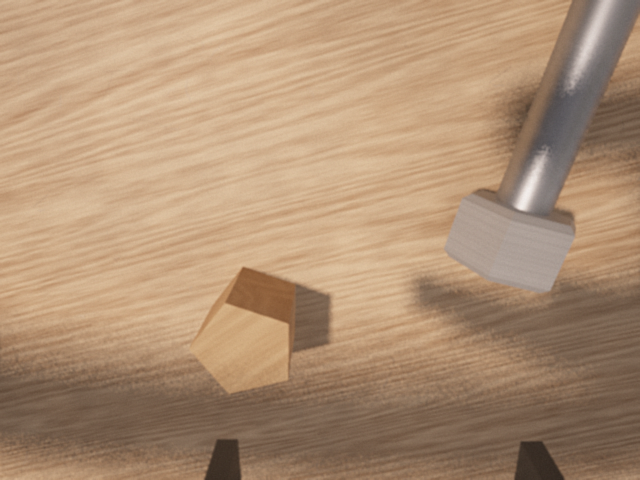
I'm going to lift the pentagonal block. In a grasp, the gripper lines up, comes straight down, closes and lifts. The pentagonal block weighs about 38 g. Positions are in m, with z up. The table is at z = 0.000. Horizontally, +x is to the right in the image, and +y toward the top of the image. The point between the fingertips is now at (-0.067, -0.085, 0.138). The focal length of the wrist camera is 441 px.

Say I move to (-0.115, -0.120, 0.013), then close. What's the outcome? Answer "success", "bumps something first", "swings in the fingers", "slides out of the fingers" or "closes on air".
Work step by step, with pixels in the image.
Open fingertips: (200, 326) and (317, 326)
Their height above the table: 0.013 m
Way in: clear.
The fingers overlap it by 0.030 m from their tips.
Width at the pads: 0.045 m
Once gripped, the pads press on it head-on.
Weight: about 38 g
Center of mass: (251, 327), 0.005 m horizontally from the middle of where it's gripped
The pads can hold that.
Answer: success

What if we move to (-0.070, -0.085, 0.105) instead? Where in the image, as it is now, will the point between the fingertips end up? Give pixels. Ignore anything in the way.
(355, 383)

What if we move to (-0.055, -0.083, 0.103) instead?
(408, 375)
